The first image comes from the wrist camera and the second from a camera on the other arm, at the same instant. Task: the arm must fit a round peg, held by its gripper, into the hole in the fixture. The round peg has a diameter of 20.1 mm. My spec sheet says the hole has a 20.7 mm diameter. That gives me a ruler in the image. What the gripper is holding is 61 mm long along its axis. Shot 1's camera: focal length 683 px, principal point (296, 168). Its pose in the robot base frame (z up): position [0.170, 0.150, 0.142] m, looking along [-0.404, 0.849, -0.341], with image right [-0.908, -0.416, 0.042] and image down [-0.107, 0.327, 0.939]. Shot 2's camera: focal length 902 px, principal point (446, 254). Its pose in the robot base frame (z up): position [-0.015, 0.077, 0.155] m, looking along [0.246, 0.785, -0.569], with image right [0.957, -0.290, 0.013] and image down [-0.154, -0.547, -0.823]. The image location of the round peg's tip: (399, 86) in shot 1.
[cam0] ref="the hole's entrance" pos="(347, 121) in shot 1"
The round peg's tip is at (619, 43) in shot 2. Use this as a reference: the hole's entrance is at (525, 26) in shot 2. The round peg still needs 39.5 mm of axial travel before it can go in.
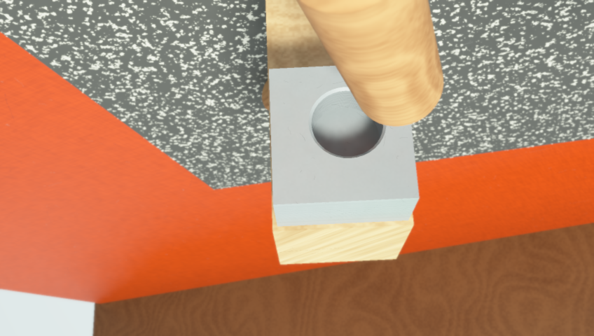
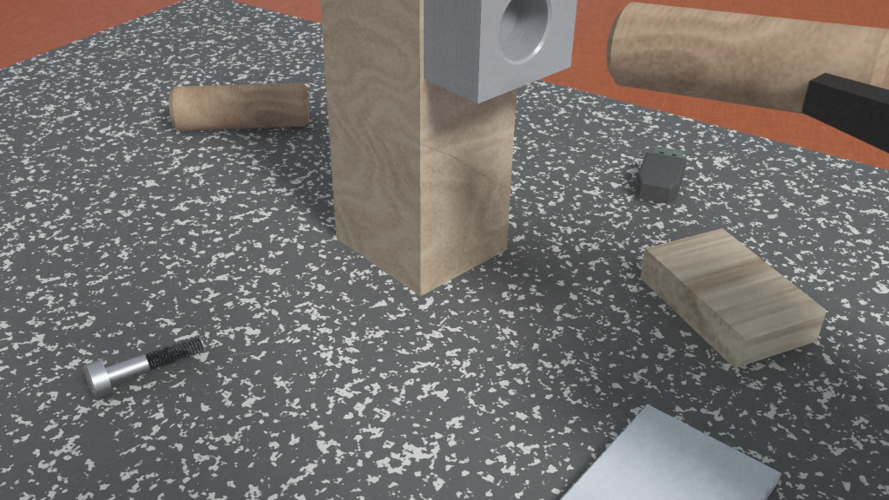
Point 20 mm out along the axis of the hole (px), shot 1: (350, 90)
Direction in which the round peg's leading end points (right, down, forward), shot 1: [0.27, 0.23, 0.94]
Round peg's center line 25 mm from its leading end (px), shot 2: (720, 56)
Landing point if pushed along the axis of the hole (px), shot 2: (504, 2)
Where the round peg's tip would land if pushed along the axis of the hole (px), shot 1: (383, 150)

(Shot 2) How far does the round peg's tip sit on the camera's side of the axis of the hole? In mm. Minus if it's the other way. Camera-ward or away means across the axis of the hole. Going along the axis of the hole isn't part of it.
12.5

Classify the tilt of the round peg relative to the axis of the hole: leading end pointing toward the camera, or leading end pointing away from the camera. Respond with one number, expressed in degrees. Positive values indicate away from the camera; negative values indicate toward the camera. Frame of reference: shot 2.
-11

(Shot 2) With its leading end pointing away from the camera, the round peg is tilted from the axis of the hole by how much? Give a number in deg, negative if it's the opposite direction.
-11

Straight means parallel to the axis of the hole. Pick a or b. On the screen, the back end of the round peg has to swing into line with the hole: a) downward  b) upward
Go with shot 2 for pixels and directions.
a

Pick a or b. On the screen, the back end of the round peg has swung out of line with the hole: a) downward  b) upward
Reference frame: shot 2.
b
